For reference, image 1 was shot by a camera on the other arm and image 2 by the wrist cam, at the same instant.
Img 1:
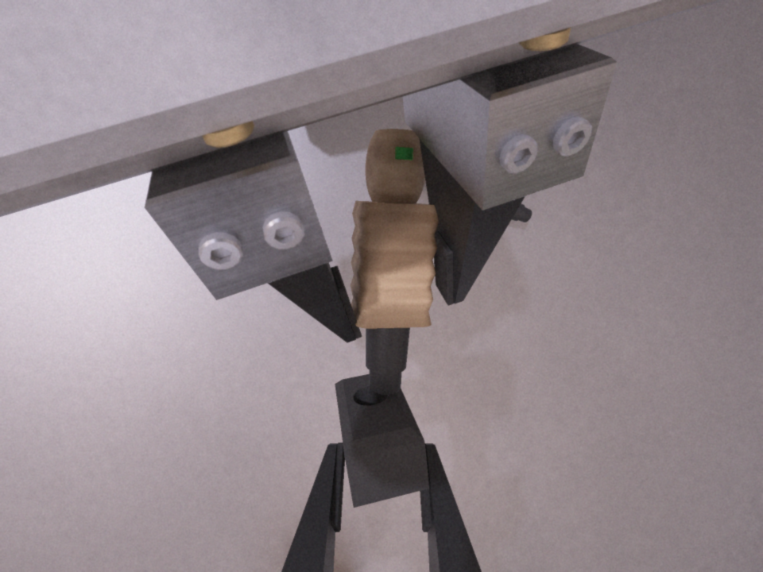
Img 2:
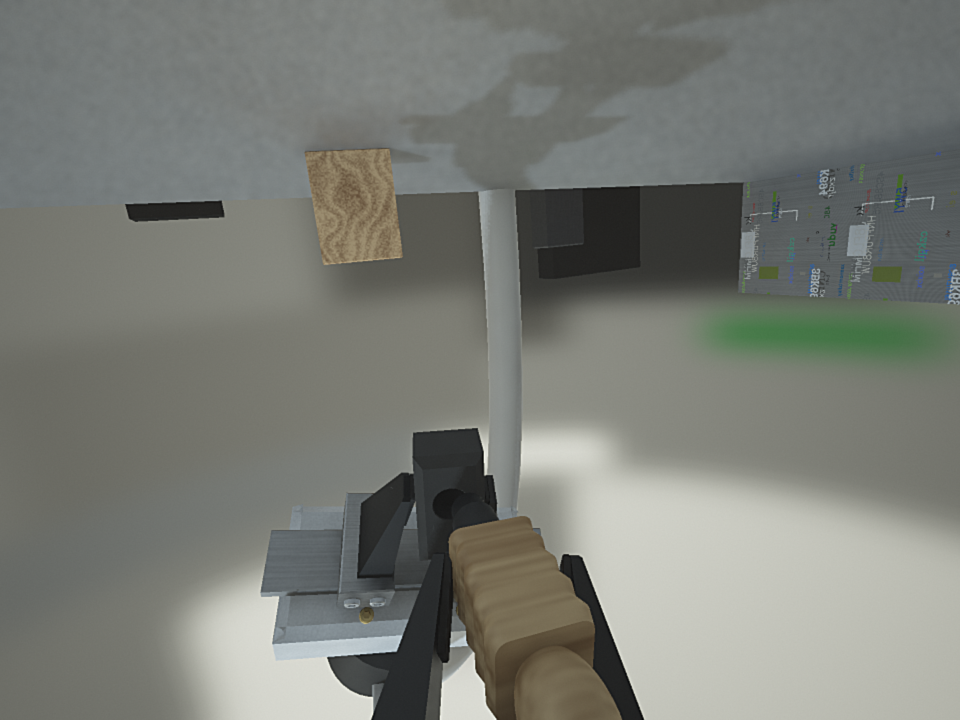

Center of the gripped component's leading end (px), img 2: (467, 507)
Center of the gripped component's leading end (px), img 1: (384, 386)
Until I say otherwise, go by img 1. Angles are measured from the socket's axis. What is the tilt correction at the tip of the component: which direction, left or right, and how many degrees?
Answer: Right, 9.3°
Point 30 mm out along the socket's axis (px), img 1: (355, 287)
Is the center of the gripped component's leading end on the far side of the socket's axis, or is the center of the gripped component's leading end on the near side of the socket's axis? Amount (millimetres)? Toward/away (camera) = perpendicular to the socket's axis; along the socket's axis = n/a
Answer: Far side, 0.3 mm
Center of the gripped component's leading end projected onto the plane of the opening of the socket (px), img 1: (385, 391)
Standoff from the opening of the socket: 1.5 mm
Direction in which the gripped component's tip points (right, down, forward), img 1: [-0.04, 0.97, 0.24]
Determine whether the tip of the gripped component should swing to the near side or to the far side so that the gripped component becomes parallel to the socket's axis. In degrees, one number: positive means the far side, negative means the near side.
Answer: 2.7
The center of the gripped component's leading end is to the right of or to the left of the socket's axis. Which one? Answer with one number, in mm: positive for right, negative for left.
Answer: 4.0
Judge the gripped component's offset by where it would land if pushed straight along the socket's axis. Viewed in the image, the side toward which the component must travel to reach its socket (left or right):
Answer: Left
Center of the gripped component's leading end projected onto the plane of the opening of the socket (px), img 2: (466, 503)
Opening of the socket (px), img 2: (451, 504)
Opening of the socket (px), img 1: (370, 394)
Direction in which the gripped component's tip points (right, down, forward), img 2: [-0.29, -0.26, 0.92]
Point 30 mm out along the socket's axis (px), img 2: (461, 596)
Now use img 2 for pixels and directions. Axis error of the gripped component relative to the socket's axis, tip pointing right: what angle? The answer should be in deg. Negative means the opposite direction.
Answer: -9.6
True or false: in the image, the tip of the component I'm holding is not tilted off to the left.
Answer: False
